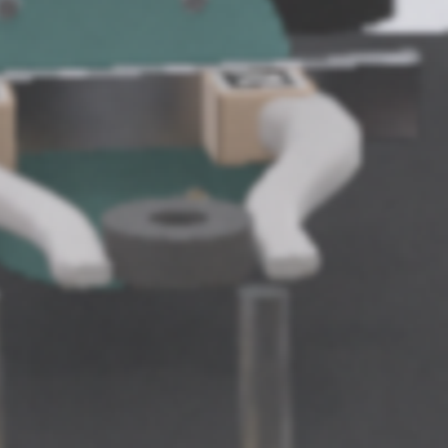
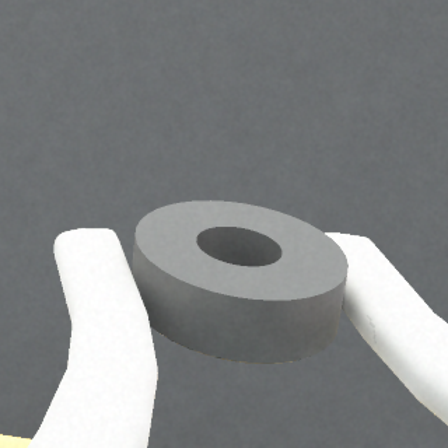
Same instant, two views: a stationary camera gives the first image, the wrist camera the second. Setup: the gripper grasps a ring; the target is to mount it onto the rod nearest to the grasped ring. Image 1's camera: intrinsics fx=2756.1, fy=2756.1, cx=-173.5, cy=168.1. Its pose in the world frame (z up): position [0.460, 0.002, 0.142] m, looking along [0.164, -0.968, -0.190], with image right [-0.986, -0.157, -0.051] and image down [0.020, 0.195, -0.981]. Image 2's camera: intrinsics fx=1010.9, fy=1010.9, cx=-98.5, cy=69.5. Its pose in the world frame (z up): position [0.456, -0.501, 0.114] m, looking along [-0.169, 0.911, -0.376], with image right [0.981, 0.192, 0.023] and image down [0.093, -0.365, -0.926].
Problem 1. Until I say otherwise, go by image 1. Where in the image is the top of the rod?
(262, 291)
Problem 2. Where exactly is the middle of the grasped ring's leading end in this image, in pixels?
(178, 268)
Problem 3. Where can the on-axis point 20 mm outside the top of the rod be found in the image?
(259, 159)
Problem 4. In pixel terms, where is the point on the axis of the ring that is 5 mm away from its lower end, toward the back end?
(178, 235)
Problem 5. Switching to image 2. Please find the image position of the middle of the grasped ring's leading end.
(230, 306)
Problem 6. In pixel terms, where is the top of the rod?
(117, 346)
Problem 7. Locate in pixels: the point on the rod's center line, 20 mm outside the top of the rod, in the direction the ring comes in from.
(136, 191)
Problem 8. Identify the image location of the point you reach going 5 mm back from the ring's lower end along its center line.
(235, 267)
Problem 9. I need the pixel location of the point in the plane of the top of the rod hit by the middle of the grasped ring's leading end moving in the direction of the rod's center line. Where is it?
(224, 340)
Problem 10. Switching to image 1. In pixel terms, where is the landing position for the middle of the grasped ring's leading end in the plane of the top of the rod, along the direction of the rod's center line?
(179, 298)
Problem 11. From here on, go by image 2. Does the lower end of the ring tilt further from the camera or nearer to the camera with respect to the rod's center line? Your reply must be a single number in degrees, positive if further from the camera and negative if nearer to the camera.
-3
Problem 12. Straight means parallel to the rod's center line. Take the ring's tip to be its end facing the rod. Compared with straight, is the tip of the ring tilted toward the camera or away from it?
The tip is tilted 3° toward the camera.
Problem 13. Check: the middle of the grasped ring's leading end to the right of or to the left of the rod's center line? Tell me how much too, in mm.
right, 12 mm
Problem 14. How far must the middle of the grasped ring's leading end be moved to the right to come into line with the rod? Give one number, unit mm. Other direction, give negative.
-12
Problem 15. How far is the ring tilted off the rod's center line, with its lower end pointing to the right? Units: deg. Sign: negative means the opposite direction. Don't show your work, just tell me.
2
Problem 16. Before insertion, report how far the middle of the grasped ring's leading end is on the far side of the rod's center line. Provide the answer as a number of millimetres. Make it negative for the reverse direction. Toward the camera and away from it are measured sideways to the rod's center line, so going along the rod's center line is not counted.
5
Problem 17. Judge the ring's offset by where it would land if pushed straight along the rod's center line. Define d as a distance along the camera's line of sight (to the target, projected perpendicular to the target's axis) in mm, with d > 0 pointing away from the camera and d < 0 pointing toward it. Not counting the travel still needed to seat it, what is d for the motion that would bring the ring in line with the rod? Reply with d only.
-5
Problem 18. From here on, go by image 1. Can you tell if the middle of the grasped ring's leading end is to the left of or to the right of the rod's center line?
left
